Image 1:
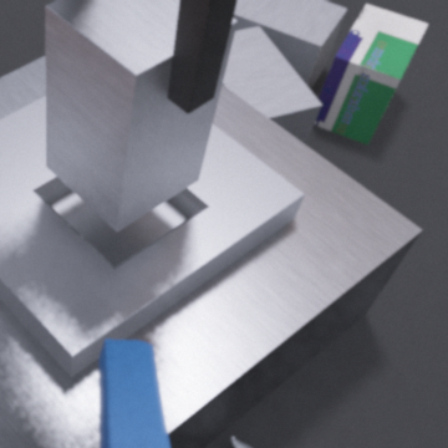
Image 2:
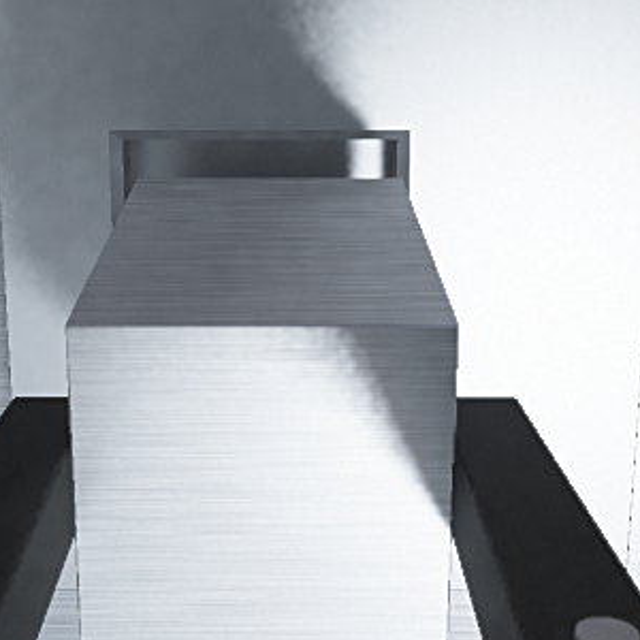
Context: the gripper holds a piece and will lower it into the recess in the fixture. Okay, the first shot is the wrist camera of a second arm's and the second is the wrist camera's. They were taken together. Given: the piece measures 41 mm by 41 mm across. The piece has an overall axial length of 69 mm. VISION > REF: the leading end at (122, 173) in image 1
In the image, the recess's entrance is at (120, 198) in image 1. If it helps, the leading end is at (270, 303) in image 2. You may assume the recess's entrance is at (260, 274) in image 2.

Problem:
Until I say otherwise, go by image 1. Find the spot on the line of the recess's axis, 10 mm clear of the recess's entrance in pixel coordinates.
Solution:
(122, 180)
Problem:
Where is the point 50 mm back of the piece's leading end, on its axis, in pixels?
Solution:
(134, 64)
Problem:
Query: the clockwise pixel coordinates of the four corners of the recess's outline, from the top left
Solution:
(39, 191), (125, 141), (202, 206), (114, 263)
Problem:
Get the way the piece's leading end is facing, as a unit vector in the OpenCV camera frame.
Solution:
[-0.02, 0.56, 0.83]
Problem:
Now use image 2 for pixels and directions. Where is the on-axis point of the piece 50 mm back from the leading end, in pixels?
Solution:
(265, 433)
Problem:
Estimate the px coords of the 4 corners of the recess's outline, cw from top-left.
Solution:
(120, 142), (398, 142), (392, 400), (129, 400)
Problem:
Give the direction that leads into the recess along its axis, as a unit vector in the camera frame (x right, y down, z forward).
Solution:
[0.00, -0.26, 0.97]
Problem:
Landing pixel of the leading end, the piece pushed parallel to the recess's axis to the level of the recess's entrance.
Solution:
(271, 281)
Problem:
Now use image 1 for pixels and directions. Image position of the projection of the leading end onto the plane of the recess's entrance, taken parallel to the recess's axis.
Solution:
(119, 194)
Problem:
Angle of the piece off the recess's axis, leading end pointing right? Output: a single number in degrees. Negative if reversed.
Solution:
0
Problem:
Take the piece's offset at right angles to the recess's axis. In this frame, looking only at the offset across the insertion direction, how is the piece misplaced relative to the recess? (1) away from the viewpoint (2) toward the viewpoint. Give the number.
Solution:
1
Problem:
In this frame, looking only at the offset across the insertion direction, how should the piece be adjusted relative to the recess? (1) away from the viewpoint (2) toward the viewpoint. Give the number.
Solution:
2
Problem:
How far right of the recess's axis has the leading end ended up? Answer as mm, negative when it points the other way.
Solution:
-1
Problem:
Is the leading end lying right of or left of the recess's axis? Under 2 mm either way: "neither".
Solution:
neither
